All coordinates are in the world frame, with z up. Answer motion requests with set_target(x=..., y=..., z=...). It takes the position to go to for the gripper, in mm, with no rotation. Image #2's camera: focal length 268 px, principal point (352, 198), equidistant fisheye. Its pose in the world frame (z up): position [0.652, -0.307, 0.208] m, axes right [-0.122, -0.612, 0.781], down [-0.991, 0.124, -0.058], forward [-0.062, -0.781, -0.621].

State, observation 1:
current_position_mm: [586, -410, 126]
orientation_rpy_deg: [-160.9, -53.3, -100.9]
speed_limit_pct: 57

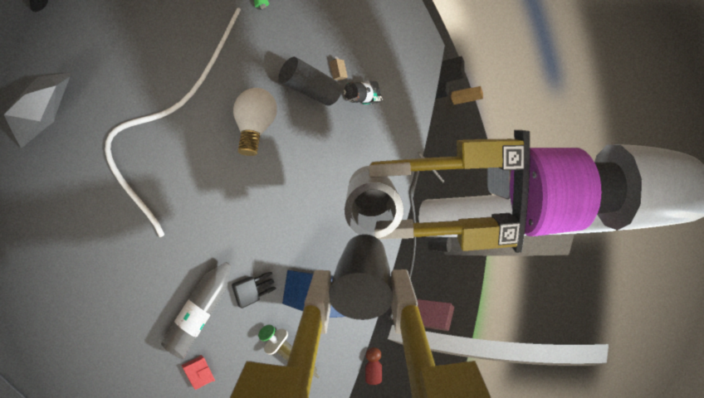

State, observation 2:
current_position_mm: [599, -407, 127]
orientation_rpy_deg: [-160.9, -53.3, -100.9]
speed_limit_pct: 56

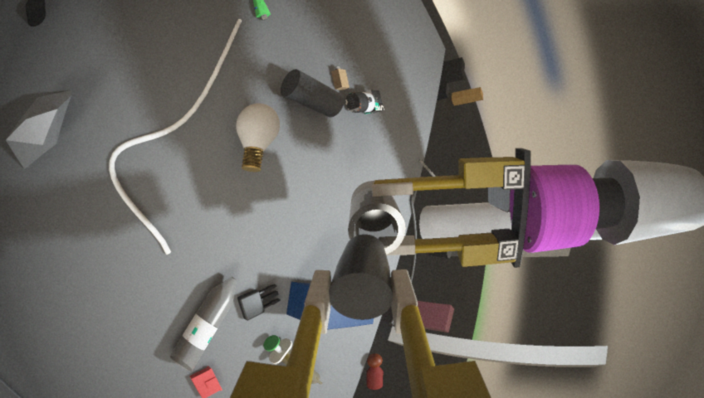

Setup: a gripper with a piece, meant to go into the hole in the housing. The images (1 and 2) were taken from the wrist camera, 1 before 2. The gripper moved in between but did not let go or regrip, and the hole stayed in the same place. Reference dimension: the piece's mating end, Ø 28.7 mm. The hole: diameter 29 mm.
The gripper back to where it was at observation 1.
set_target(x=586, y=-410, z=126)
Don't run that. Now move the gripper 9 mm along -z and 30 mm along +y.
set_target(x=599, y=-377, z=118)
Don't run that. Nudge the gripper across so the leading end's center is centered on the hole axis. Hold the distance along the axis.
set_target(x=603, y=-411, z=135)
